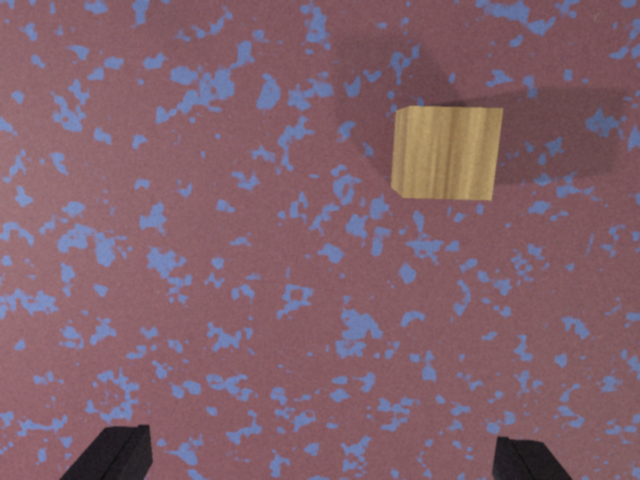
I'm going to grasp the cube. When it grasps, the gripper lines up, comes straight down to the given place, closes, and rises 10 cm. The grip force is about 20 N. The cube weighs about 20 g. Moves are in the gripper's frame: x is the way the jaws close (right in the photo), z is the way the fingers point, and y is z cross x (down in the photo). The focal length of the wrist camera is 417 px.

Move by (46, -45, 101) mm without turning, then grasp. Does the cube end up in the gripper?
Yes.

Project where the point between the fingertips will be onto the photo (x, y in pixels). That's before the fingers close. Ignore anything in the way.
(437, 185)

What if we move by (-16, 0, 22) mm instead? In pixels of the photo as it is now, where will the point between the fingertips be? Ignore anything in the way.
(264, 385)

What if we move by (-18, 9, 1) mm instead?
(241, 476)

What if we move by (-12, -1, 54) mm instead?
(290, 326)
